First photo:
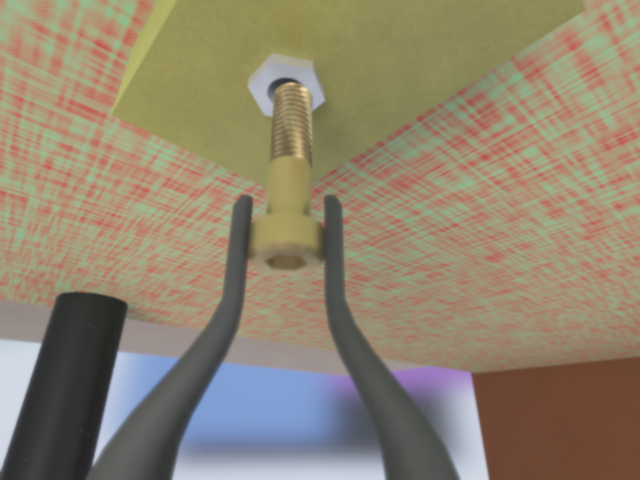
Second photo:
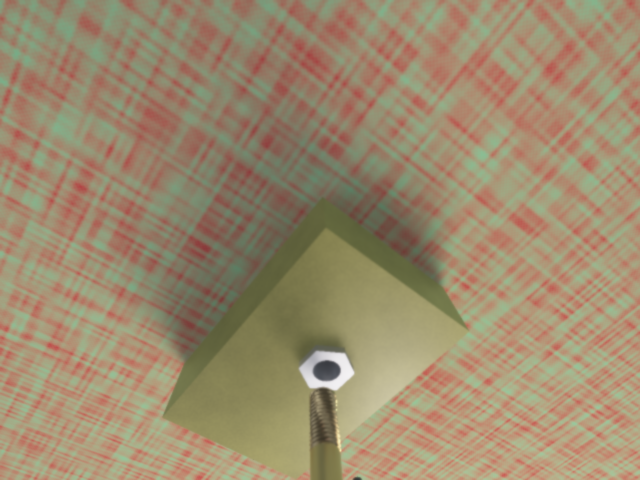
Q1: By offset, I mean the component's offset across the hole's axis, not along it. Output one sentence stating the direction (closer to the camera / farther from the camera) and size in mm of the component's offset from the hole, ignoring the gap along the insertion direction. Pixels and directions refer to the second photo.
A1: The component is 4.2 mm farther from the camera.

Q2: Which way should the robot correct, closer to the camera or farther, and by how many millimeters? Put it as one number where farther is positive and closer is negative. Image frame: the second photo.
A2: -4.2 mm

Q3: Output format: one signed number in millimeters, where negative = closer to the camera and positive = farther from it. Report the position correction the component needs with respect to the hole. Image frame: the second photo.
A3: -4.2

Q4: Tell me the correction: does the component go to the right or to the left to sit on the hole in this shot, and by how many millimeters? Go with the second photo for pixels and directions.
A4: To the right, 1.6 millimeters

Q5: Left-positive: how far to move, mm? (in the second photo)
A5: -1.6 mm

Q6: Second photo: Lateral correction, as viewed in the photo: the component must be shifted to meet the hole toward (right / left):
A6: Right
